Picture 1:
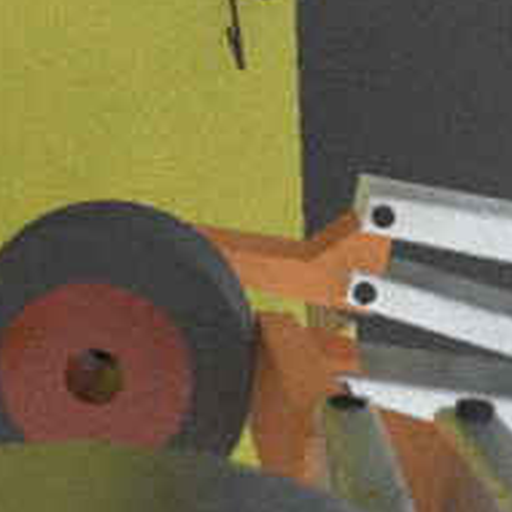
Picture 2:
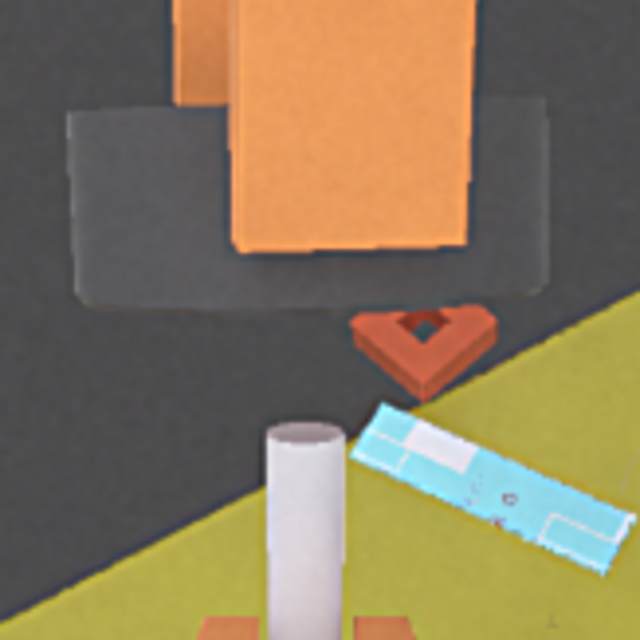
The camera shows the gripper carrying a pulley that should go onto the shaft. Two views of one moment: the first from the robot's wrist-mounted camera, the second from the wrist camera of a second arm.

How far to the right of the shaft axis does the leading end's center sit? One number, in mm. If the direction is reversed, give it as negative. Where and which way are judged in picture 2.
0.8

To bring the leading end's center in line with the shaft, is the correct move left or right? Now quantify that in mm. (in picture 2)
Left, 0.8 mm

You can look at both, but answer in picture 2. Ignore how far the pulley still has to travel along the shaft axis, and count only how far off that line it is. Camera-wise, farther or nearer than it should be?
Farther

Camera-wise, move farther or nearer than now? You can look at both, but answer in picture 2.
Nearer

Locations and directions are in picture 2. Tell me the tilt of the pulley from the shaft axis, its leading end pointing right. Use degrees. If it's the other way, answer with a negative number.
1

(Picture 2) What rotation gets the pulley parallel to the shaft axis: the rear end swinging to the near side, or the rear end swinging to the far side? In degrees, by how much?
Near side, 7°

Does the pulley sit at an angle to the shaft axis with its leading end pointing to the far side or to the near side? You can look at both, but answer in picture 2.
Near side
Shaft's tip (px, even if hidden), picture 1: (132, 321)
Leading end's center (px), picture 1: (112, 338)
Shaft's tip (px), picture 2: (304, 433)
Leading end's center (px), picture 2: (312, 293)
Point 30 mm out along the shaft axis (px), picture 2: (303, 134)
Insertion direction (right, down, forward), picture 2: [0.00, 0.96, 0.27]
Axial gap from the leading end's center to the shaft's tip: 13.7 mm
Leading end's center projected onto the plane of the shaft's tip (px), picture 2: (312, 423)
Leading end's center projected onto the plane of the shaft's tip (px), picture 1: (114, 313)
